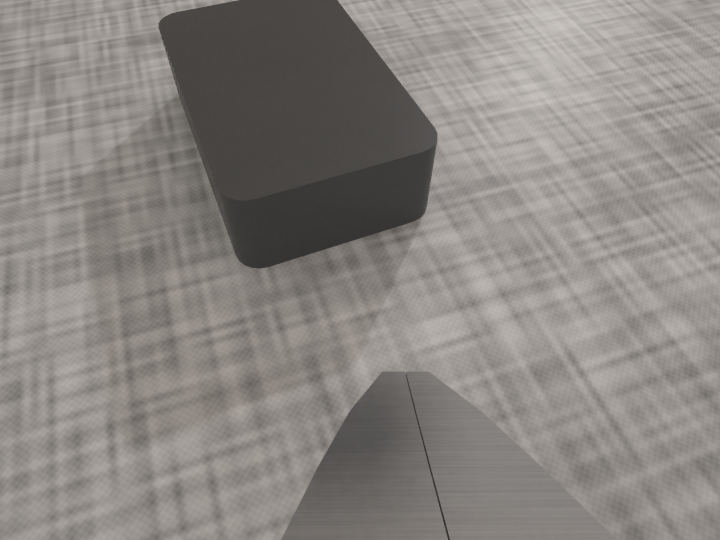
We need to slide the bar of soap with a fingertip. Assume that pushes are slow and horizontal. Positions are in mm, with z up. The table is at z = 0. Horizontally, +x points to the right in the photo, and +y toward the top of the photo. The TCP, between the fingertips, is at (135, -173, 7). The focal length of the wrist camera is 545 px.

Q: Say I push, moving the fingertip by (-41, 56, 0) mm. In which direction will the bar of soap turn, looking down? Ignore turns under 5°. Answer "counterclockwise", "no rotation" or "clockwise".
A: clockwise

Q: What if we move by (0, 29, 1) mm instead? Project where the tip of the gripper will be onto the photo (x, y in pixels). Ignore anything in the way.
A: (397, 285)

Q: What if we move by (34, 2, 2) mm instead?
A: (576, 396)

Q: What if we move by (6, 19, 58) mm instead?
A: (477, 102)

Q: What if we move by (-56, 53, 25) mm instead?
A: (141, 127)

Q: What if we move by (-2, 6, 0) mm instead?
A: (392, 381)
